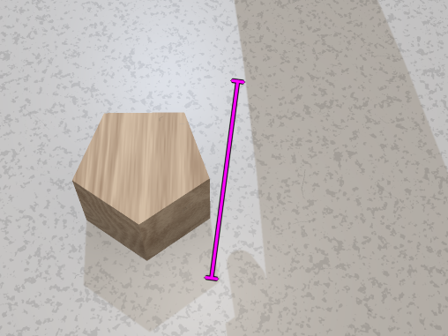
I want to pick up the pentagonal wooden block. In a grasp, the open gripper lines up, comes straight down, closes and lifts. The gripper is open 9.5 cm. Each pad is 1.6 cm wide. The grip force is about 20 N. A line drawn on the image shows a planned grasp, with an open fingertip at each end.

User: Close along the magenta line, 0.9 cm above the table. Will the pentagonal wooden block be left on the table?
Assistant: Yes.
